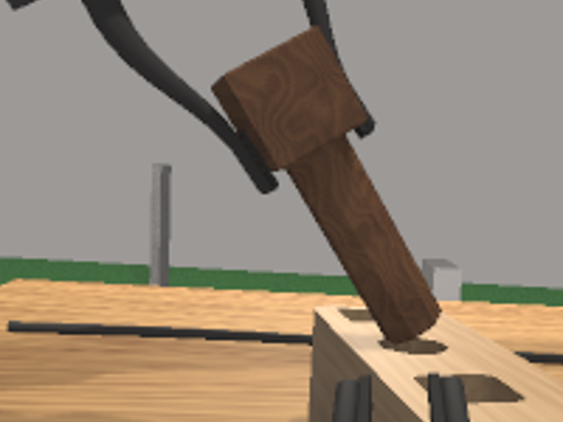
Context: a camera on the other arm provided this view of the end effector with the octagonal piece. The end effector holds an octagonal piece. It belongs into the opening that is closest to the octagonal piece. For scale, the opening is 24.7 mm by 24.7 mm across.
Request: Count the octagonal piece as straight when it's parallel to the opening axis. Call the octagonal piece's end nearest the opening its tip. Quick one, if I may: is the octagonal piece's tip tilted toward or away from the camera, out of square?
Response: Away
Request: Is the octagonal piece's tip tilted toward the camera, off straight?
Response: No.
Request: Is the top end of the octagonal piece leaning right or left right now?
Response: Left
